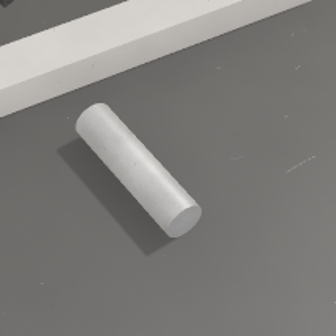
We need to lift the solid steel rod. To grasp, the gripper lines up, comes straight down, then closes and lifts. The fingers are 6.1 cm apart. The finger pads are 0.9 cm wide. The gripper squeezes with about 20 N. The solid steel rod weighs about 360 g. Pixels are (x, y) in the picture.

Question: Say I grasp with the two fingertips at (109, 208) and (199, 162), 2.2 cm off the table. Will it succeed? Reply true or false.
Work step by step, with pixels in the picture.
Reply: Way in: clear.
The fingers overlap it by 0.2 cm from their tips.
They meet a corner or a slope.
That's too steep for friction to hold.
Answer: false
